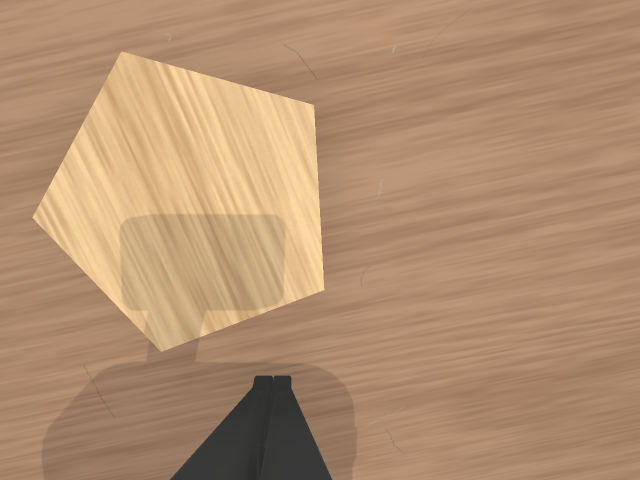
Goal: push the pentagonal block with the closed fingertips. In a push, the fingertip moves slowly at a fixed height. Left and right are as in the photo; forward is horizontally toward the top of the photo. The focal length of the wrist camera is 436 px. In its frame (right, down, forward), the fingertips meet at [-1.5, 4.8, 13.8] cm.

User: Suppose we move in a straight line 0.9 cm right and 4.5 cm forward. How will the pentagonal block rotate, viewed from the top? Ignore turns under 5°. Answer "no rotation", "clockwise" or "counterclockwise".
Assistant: counterclockwise
